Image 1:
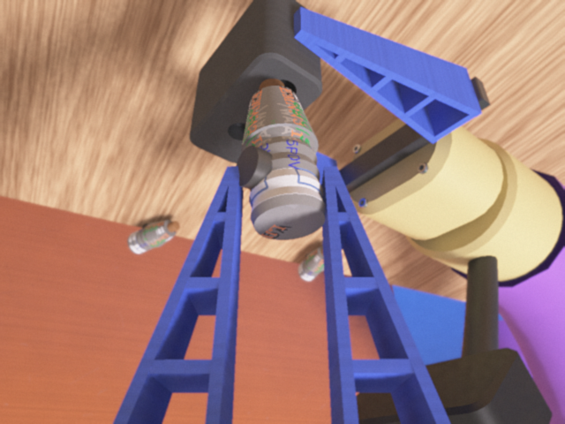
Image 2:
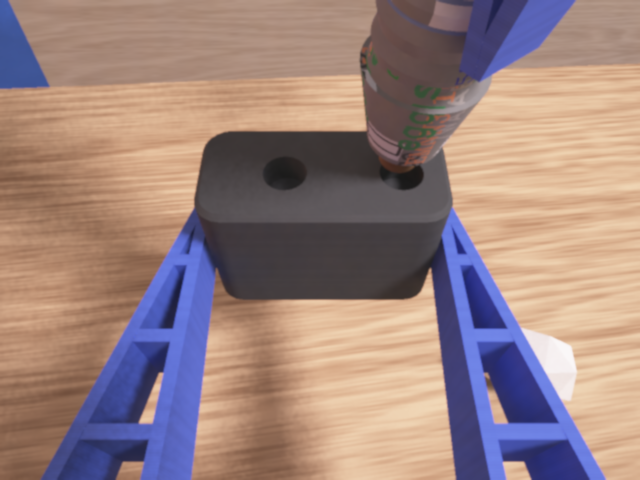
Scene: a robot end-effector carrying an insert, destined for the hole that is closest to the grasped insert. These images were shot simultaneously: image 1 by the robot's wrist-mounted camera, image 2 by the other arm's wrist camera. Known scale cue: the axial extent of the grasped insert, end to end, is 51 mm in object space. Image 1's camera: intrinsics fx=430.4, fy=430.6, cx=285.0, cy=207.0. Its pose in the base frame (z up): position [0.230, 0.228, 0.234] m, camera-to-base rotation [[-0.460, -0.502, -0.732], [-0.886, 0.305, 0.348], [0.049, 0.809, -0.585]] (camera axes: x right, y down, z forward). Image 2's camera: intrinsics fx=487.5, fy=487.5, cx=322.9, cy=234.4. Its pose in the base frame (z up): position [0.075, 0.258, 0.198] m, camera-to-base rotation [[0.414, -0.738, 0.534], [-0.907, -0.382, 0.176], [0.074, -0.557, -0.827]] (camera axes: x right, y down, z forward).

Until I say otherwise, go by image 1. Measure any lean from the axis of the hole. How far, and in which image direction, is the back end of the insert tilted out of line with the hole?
6° to the right
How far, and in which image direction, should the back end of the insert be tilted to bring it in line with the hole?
6° to the left
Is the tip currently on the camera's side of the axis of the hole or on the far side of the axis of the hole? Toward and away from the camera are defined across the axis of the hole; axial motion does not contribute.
camera's side
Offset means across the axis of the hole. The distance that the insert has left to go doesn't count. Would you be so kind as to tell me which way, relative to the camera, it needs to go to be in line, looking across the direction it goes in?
Away from the camera
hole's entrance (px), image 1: (282, 90)
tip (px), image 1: (271, 87)
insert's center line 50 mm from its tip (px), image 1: (289, 221)
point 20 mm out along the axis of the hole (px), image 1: (282, 137)
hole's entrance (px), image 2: (401, 173)
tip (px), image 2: (397, 157)
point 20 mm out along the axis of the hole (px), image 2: (416, 98)
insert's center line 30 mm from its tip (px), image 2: (432, 43)
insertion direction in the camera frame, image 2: [0.00, 0.56, 0.83]
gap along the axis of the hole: 0.6 mm
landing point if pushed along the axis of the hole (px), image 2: (397, 159)
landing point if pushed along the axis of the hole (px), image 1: (271, 86)
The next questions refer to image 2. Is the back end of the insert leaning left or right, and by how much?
Right, 4°
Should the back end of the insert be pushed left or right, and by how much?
Left, 4°
